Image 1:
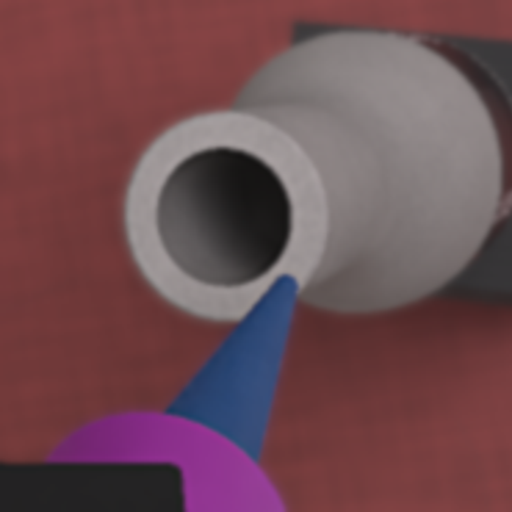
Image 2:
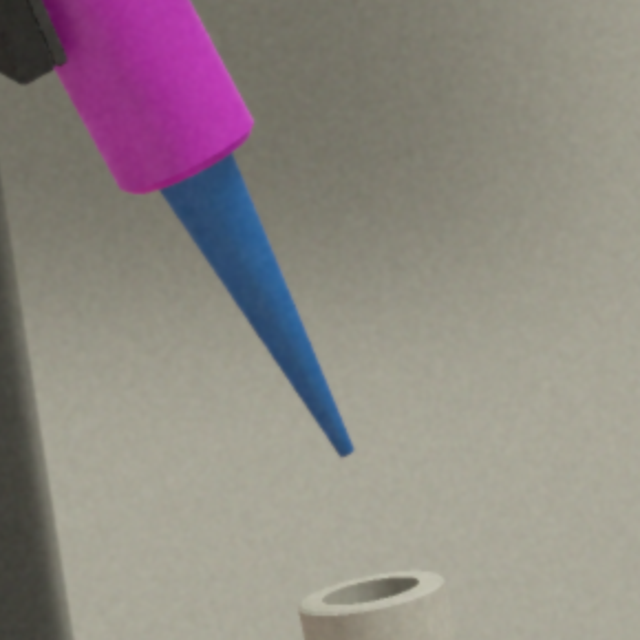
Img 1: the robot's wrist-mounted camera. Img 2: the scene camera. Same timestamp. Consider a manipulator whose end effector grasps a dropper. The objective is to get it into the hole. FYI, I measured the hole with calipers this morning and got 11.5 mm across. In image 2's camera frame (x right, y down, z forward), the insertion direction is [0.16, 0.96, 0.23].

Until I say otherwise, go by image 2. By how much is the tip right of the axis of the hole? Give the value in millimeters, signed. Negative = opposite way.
0.5
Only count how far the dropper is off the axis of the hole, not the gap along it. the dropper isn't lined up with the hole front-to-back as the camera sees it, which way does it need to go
back, away from the camera
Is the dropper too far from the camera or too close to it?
Too close to the camera, by 9.2 mm.
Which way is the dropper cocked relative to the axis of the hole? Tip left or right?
Right
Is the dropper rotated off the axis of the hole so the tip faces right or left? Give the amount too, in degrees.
Right, 16°
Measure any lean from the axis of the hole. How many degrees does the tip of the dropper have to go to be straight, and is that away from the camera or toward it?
6°, toward the camera
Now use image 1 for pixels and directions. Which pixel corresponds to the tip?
[286, 285]
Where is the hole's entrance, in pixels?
[223, 216]
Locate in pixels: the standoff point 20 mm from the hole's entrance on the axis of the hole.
[169, 235]
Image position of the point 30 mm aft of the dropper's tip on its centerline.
[191, 474]
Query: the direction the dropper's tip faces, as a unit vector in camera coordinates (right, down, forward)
[0.29, -0.22, 0.93]
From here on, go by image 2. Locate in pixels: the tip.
[347, 453]
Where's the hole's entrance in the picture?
[370, 590]
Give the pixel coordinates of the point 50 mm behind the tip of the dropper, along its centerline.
[134, 58]
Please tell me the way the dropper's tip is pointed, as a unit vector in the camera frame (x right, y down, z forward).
[0.41, 0.84, 0.36]
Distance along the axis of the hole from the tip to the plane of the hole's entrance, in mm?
18.1 mm
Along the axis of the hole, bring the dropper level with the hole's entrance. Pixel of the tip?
[378, 606]
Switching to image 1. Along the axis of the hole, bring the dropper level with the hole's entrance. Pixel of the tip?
[325, 263]
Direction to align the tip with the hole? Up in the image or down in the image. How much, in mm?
Up, 3.6 mm
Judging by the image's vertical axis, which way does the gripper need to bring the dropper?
Up
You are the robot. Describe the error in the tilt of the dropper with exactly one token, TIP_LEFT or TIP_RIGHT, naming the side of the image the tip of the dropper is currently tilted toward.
TIP_RIGHT
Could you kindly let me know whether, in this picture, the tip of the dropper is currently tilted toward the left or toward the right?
The tip is tilted toward the right.
